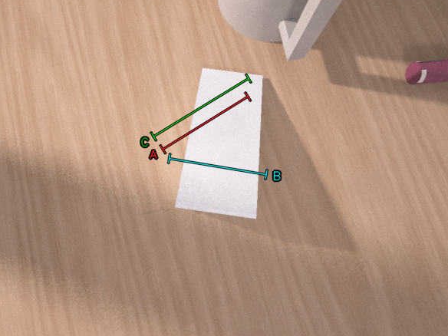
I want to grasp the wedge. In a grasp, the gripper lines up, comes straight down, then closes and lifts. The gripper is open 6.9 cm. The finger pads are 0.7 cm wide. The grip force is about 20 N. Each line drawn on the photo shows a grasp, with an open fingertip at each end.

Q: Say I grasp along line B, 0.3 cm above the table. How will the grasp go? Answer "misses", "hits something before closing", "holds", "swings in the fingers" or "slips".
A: holds
